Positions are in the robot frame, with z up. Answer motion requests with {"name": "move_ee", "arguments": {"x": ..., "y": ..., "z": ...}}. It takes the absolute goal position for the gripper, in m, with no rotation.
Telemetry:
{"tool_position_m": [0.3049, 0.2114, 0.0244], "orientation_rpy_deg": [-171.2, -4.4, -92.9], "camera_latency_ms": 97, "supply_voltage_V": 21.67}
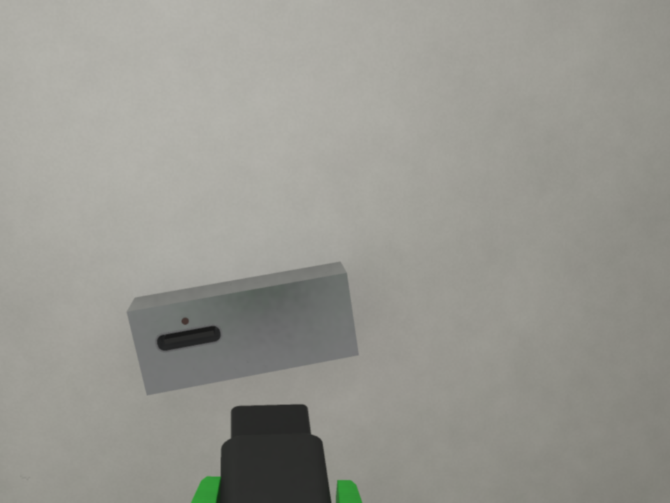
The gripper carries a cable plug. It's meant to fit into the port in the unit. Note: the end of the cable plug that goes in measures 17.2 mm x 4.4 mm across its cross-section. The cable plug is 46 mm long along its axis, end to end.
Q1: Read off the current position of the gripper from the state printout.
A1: [0.3049, 0.2114, 0.0244]
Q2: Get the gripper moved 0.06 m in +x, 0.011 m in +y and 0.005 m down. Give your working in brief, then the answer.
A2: Now at [0.3049, 0.2114, 0.0244]
Move by [0.0600, 0.0110, -0.0050]
x: 0.3049 + 0.0600 = 0.3649
y: 0.2114 + 0.0110 = 0.2224
z: 0.0244 - 0.0050 = 0.0194
So: {"name": "move_ee", "arguments": {"x": 0.3649, "y": 0.2224, "z": 0.0194}}
